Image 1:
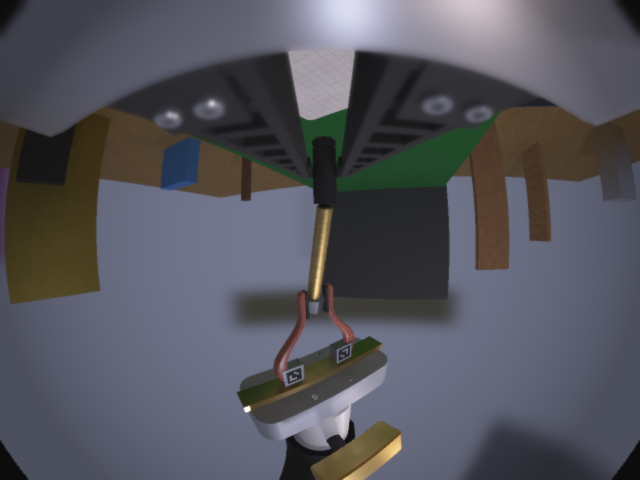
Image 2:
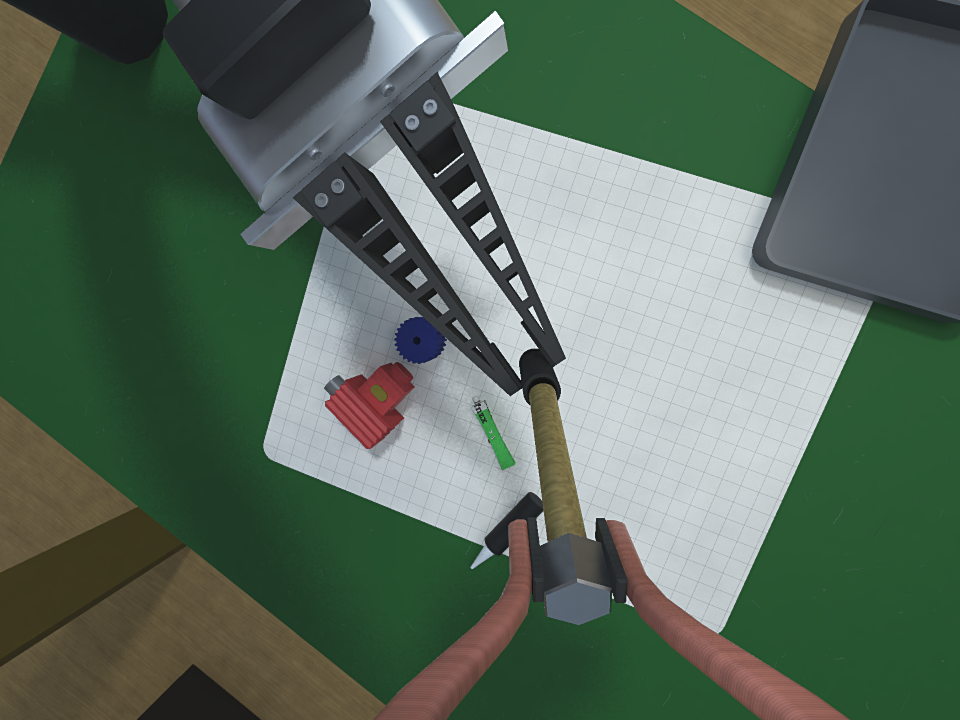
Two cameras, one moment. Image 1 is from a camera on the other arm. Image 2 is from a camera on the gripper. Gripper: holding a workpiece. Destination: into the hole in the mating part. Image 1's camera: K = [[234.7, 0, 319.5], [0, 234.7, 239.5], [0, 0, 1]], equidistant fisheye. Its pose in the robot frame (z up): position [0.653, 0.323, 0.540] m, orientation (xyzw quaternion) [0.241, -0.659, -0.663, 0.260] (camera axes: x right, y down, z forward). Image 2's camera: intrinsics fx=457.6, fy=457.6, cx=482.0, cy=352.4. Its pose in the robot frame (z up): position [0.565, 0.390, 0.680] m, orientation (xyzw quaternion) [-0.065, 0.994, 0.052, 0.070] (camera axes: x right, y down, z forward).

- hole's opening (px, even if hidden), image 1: (325, 203)
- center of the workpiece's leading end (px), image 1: (325, 205)
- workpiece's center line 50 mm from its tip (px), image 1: (315, 279)
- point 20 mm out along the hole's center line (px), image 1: (325, 238)
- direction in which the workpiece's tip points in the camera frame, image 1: [0.12, -0.90, -0.42]
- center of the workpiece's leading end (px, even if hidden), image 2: (542, 392)
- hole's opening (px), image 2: (541, 391)
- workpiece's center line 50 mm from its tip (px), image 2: (561, 507)
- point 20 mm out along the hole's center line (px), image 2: (547, 413)
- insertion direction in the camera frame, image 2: [0.04, -0.25, 0.97]
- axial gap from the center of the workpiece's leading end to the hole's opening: 1 mm
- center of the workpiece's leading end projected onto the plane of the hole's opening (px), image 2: (541, 391)
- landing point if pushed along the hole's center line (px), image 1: (325, 203)
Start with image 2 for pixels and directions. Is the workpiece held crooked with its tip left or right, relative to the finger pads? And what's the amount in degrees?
left, 1 degree
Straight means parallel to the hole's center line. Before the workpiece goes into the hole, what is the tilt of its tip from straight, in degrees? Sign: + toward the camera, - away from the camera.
+15°
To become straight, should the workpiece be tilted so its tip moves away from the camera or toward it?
It should be tilted so its tip moves away from the camera.
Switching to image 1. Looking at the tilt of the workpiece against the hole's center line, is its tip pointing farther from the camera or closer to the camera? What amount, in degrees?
closer, 13 degrees
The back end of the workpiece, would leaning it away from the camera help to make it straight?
No
